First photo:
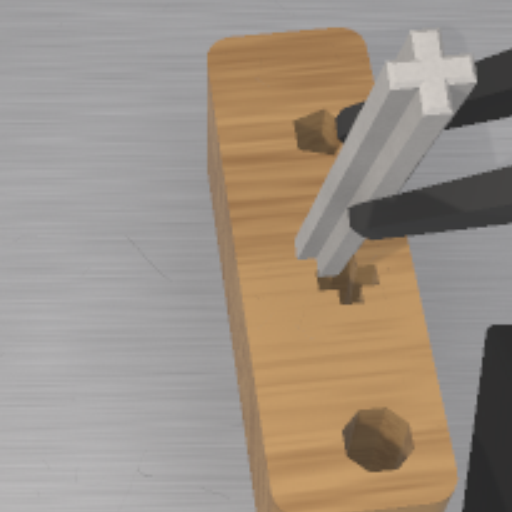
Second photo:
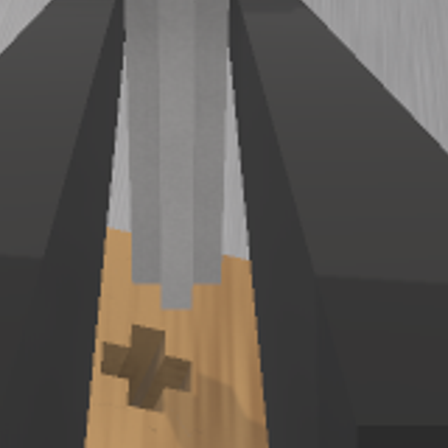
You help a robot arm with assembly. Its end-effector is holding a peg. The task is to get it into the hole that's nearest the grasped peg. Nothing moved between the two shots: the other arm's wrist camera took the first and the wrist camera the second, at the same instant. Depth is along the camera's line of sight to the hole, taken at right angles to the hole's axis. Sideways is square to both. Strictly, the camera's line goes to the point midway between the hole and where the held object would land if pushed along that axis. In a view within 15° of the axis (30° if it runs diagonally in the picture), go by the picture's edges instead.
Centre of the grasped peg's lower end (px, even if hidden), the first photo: (324, 248)
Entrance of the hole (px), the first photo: (347, 277)
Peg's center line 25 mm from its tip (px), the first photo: (345, 213)
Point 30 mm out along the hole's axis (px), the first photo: (362, 196)
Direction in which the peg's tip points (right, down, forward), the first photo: [-0.08, 0.12, 0.99]
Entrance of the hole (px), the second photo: (147, 367)
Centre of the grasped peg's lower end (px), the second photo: (176, 274)
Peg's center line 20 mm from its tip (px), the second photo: (176, 172)
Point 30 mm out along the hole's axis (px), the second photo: (217, 220)
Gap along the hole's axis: 12.2 mm
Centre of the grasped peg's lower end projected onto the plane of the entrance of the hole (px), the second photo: (150, 331)
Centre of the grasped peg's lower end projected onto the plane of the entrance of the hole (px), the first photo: (319, 279)

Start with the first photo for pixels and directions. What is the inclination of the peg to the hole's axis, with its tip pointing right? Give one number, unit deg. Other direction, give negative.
-7

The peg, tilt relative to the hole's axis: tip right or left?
Left

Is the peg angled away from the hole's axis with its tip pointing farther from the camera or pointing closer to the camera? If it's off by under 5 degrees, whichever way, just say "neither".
Farther

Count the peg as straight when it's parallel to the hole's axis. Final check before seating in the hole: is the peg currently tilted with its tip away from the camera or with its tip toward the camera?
It is tilted with its tip 16° away from the camera.

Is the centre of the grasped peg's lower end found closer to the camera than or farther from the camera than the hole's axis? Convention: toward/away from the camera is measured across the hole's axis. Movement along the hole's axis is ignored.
Closer

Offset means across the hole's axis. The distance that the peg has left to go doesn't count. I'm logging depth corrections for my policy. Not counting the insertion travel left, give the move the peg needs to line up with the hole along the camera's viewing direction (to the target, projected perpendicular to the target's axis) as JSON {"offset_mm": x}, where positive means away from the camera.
{"offset_mm": 1.5}
